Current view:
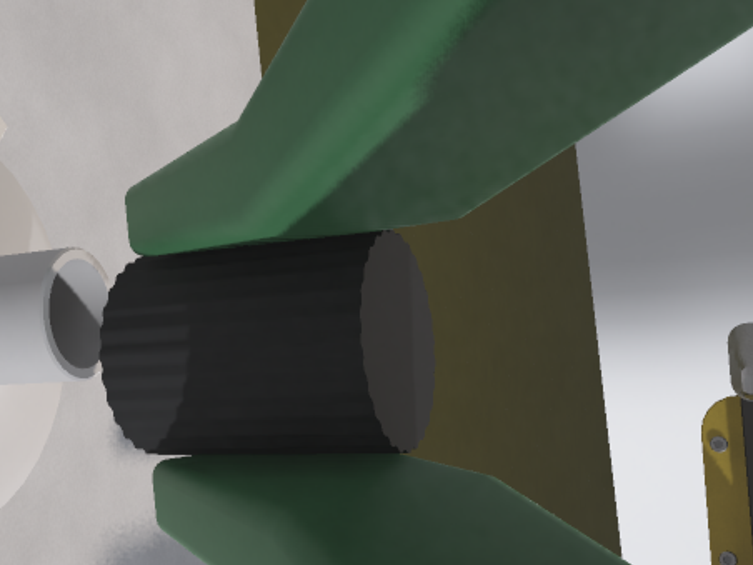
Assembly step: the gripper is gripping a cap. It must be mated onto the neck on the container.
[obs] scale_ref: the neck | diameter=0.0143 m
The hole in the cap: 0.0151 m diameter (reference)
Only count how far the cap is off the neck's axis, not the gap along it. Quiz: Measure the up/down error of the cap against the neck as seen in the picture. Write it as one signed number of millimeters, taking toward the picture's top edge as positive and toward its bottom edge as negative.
-4.8 mm
